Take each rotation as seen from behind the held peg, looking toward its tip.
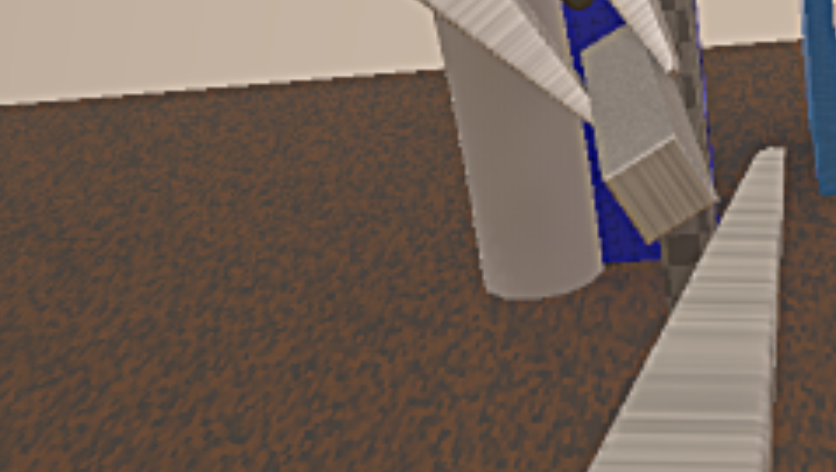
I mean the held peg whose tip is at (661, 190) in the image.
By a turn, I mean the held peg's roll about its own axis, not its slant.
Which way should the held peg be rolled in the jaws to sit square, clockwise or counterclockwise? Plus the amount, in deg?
Clockwise, 8.8°
